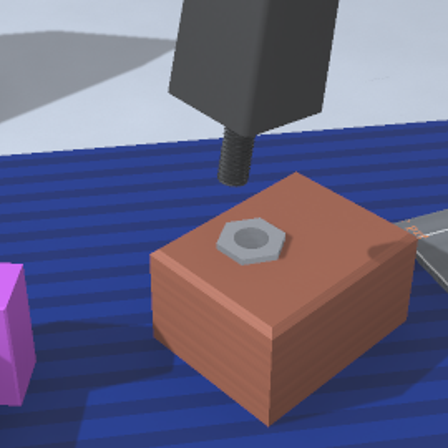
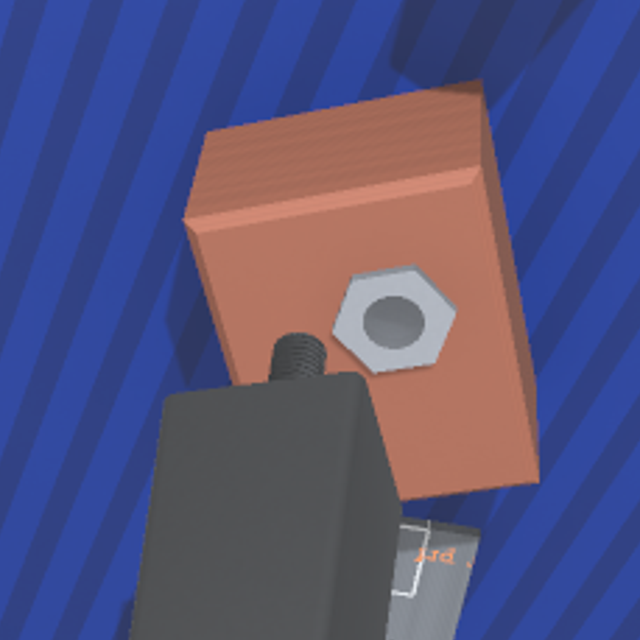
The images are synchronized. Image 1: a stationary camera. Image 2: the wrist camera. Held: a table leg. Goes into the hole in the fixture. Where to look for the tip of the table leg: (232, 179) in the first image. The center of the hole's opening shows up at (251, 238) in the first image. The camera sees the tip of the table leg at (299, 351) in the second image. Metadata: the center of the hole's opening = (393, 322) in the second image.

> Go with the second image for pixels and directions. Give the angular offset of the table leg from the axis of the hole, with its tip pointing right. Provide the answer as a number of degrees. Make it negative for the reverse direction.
0
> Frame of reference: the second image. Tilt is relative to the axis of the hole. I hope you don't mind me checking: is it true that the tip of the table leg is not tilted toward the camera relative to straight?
No
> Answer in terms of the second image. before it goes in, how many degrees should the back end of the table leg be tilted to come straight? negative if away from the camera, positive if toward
+8°
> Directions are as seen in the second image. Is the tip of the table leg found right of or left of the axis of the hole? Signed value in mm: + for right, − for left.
-10.2
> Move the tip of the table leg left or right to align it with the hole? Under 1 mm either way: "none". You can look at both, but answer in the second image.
Right
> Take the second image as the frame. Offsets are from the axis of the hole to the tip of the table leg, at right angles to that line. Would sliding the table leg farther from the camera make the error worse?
No
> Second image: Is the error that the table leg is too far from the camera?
No
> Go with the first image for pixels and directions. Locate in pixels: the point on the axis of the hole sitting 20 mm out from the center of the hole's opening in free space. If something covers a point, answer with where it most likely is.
(253, 158)
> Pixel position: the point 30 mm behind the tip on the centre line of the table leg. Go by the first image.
(256, 29)
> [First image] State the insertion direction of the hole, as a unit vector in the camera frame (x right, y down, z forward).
[0.01, 0.85, 0.53]
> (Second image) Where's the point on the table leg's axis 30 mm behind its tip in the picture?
(271, 556)
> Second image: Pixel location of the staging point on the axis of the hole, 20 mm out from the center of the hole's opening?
(386, 416)
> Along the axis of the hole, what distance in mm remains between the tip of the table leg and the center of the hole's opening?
24.1 mm
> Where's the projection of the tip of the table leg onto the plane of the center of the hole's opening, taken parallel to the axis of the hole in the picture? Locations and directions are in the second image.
(316, 241)
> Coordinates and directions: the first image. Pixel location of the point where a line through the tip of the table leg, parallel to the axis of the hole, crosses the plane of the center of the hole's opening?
(231, 279)
